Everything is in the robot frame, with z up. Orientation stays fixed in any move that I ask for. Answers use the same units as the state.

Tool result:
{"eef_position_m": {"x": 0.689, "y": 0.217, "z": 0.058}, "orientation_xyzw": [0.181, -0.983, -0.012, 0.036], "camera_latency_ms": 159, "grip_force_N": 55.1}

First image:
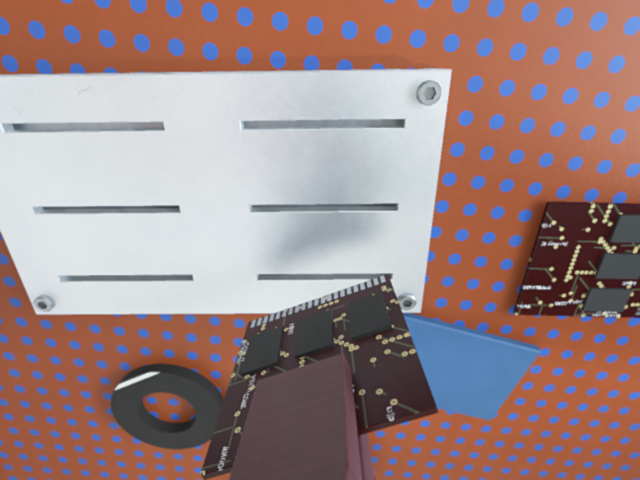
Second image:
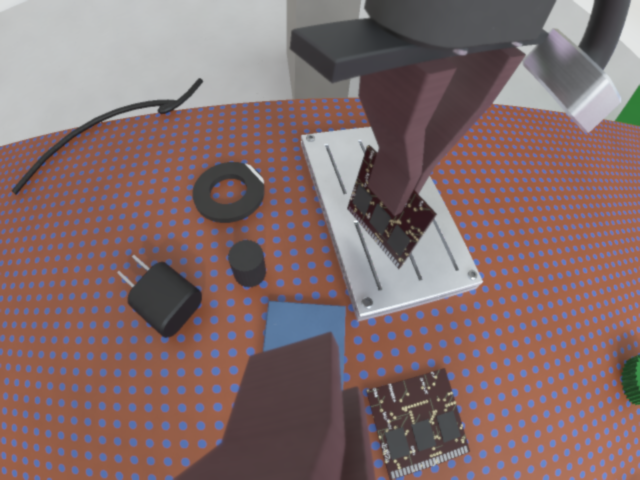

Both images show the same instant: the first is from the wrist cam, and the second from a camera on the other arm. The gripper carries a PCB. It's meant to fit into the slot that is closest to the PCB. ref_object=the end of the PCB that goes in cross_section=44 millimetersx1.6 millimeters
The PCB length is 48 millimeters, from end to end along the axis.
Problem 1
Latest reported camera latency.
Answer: 159 ms
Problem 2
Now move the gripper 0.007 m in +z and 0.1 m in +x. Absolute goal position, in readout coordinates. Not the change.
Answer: {"x": 0.789, "y": 0.217, "z": 0.065}
